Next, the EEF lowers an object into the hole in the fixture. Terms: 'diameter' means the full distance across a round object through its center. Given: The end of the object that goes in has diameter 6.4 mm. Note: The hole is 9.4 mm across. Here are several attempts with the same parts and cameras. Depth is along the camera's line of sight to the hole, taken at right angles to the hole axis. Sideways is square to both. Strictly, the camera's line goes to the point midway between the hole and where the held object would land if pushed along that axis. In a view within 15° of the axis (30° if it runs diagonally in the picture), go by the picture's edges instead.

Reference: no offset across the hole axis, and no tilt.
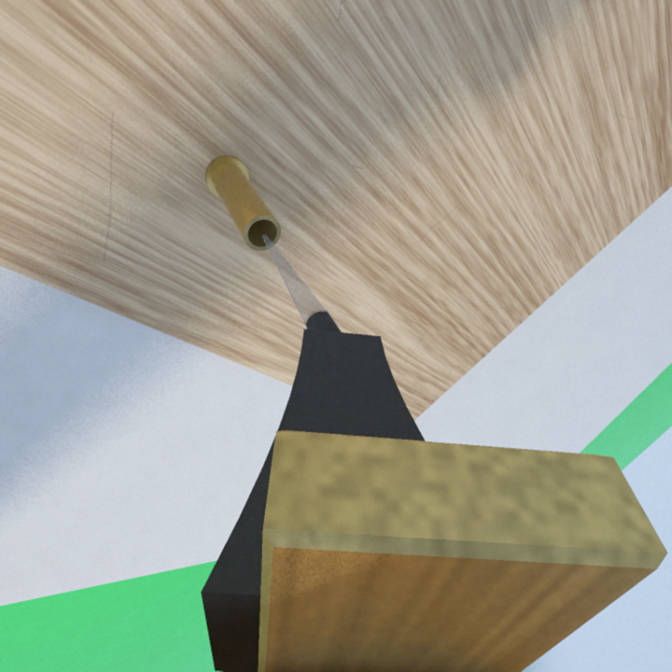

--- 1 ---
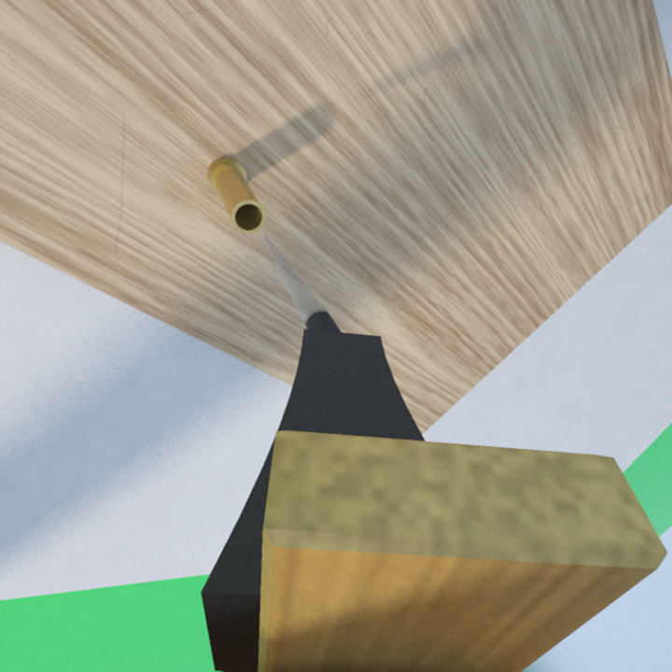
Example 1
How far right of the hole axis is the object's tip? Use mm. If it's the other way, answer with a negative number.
1
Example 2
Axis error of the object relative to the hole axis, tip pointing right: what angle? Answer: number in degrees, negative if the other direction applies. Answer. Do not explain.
-2
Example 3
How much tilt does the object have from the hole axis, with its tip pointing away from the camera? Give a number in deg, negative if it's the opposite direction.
-6
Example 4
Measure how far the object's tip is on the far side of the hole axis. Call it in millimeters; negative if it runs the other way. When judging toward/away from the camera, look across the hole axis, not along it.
-1
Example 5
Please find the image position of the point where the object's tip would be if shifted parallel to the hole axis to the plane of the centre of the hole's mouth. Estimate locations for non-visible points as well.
(251, 213)

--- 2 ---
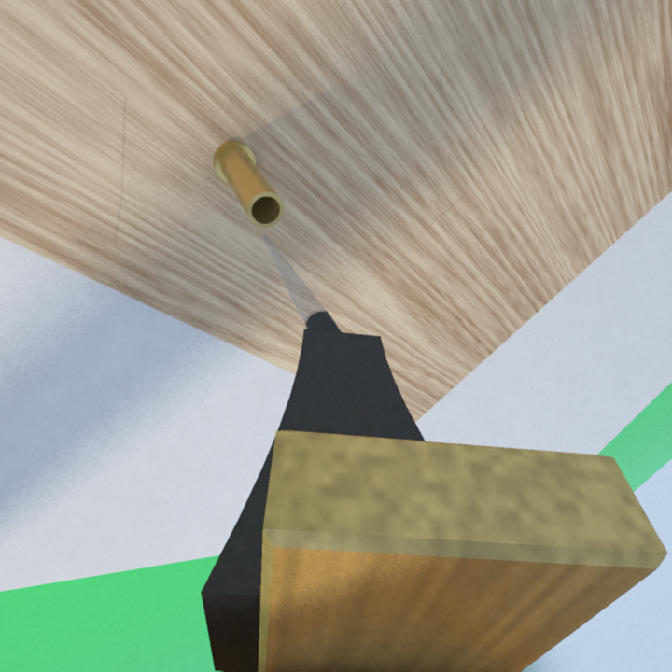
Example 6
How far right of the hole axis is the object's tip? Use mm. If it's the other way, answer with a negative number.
-4
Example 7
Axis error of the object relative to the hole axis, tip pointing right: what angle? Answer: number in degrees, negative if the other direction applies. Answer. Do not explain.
-2
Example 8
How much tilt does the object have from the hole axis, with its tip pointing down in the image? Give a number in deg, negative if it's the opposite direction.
-1
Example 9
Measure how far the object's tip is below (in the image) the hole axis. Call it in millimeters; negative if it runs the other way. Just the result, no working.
3
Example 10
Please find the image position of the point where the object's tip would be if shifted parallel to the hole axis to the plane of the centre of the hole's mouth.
(256, 222)

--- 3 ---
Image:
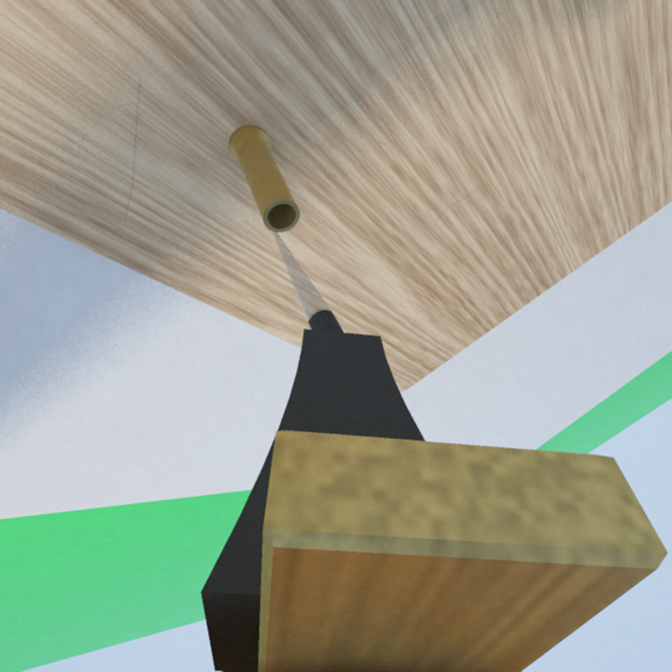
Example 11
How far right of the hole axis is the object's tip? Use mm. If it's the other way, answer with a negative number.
-4
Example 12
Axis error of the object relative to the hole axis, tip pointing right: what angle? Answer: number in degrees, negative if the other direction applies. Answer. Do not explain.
-3
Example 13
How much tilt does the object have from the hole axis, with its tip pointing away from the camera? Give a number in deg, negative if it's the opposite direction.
7
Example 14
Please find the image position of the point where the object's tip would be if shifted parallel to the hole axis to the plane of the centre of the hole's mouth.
(270, 221)

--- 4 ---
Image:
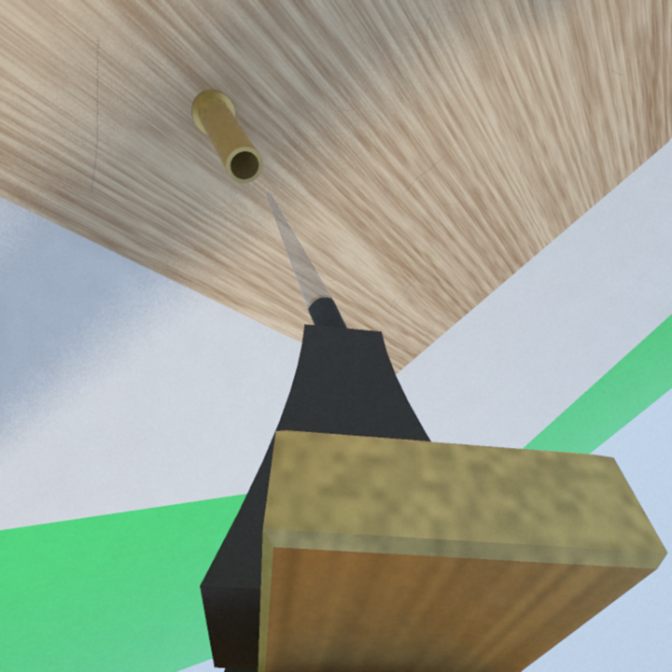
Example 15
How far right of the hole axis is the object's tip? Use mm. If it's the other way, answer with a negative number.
2
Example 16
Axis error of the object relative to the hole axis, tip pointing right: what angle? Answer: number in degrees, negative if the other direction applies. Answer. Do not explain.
4
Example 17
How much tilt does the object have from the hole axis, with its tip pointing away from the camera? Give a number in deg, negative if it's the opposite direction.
-6
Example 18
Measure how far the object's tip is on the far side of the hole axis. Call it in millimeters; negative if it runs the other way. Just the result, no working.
-1
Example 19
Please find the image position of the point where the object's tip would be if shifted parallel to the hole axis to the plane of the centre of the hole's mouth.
(247, 159)
